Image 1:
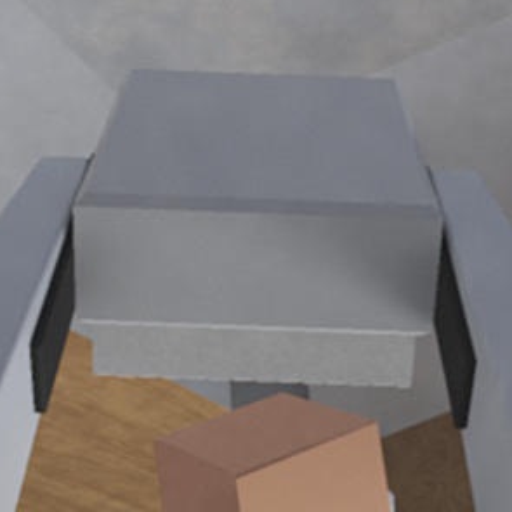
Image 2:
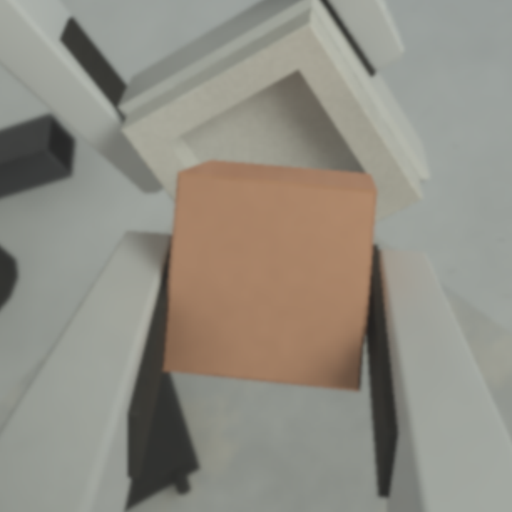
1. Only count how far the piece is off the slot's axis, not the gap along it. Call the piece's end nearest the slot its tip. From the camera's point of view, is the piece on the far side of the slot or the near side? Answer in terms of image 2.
The far side
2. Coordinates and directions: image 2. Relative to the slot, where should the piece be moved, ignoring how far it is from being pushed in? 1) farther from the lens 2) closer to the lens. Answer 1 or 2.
2
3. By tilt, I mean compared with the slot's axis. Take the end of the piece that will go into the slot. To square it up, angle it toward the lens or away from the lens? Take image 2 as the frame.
Toward the lens
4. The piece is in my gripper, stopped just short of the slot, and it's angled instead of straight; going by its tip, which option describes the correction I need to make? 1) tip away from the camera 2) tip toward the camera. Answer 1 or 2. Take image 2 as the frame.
2
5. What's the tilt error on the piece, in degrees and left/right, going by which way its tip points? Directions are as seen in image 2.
4° right
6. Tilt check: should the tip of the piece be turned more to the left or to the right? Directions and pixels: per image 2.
left
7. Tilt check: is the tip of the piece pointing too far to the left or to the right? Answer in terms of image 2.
right
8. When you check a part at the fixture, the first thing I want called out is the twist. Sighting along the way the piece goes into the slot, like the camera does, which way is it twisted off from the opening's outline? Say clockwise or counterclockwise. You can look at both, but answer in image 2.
clockwise
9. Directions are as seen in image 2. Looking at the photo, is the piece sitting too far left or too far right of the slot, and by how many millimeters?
Too far right, 3 mm
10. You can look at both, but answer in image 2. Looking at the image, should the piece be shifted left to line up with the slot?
Yes
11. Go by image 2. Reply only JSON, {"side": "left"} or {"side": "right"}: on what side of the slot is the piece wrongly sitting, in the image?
{"side": "right"}
